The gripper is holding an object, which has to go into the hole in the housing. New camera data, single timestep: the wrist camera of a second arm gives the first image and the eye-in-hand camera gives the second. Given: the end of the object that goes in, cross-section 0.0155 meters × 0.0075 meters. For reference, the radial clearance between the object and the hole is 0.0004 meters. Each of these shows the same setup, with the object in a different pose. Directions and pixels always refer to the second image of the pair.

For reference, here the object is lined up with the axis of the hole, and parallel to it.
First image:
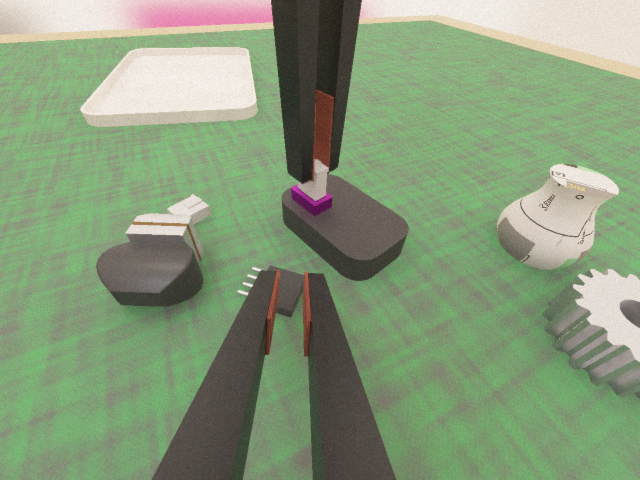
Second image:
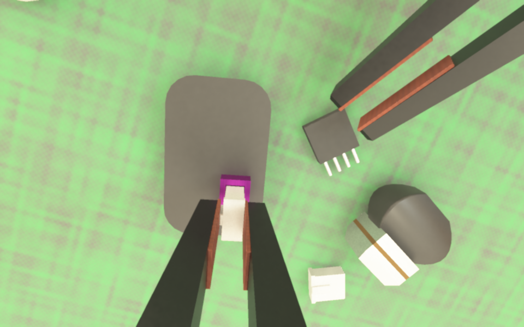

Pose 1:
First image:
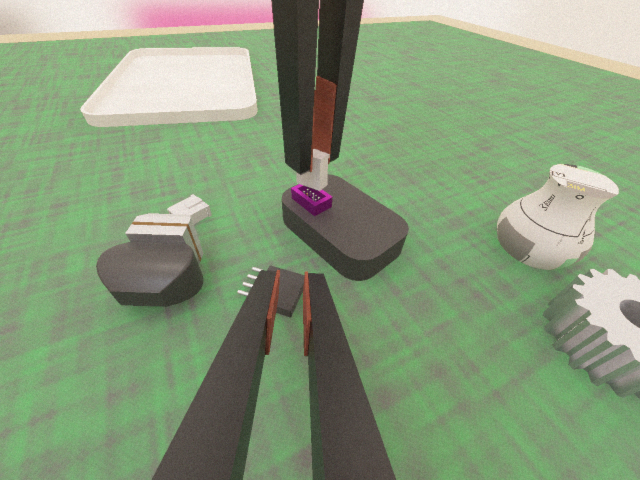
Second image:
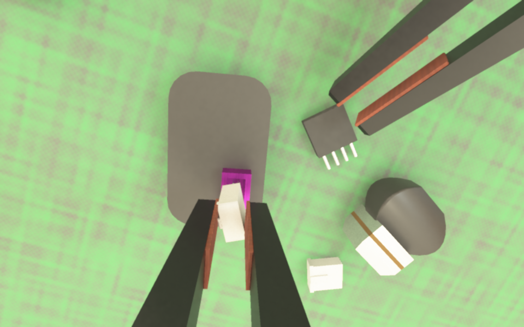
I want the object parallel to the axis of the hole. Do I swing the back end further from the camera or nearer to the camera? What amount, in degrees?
nearer, 6°
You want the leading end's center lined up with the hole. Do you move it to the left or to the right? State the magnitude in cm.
0.0 cm
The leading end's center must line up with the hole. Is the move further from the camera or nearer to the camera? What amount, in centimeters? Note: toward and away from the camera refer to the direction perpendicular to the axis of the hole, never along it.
0.0 cm
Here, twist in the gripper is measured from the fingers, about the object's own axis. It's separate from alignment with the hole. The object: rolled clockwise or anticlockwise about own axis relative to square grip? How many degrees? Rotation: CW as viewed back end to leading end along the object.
anticlockwise, 15°
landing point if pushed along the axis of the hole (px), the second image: (235, 195)
